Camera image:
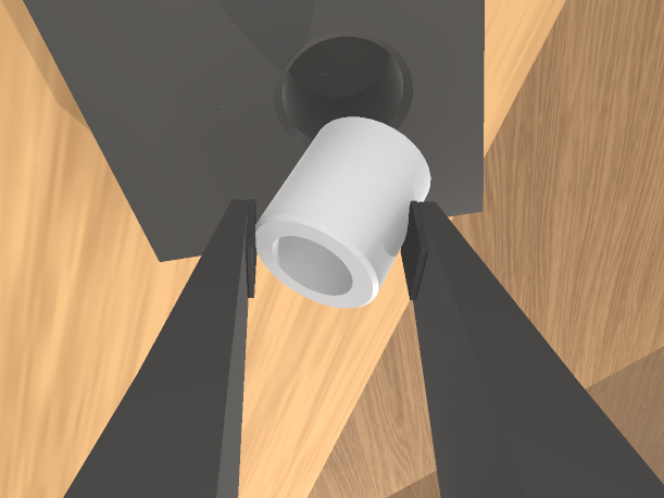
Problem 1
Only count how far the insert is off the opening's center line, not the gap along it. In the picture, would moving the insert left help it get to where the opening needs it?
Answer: Yes
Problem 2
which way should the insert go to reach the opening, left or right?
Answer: left
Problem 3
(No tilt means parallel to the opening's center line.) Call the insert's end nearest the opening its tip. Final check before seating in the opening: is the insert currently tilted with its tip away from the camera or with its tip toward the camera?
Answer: It is tilted with its tip 5° toward the camera.
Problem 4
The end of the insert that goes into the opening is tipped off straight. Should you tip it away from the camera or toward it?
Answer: away
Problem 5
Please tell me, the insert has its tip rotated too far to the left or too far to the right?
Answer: Too far to the right.
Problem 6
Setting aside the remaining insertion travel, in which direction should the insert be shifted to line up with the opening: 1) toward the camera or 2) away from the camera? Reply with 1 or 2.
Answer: 1
